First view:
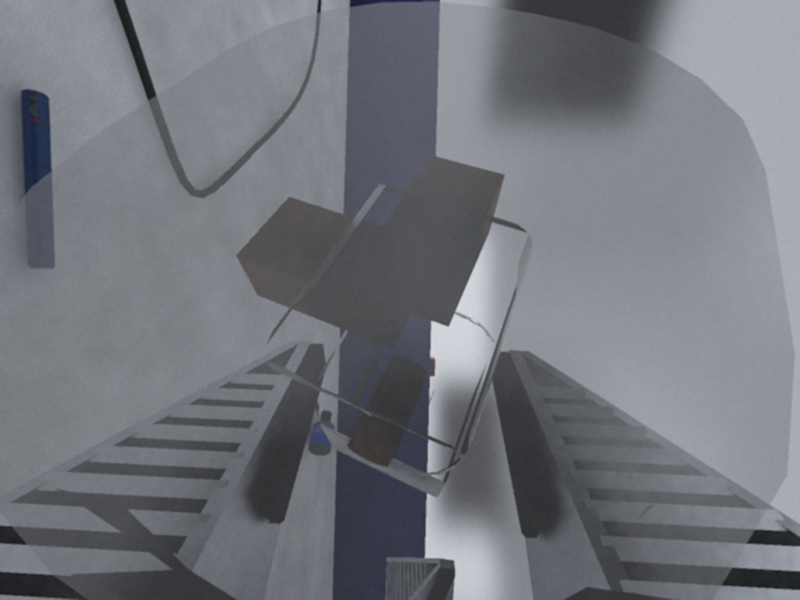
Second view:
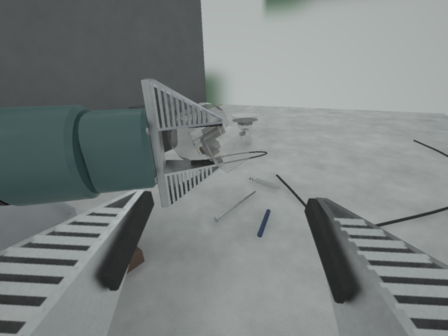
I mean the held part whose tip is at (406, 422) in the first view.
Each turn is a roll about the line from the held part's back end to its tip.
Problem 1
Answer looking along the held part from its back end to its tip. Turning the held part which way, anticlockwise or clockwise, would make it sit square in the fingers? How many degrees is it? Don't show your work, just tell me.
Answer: 21.0° anticlockwise
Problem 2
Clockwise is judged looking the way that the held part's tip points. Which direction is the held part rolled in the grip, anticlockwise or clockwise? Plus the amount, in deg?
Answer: 21.0° clockwise
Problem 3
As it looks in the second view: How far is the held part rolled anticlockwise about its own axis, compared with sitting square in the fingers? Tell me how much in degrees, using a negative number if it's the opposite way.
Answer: 21.0
